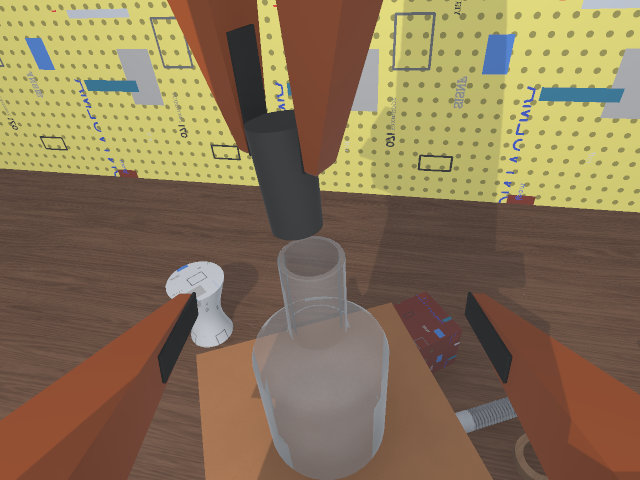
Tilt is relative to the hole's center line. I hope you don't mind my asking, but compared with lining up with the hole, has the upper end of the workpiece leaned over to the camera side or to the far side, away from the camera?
Far side
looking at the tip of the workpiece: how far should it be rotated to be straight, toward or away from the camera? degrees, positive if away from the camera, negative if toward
+7°
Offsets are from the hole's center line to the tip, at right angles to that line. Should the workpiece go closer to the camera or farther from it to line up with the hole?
Closer
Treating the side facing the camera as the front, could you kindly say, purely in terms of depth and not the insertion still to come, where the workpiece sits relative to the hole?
Behind it
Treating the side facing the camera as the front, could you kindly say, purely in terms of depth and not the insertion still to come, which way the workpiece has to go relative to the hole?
Toward the front
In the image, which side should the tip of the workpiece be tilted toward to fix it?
Left
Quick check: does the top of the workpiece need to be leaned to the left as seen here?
No.
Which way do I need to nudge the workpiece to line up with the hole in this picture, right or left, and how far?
Right, 3 mm
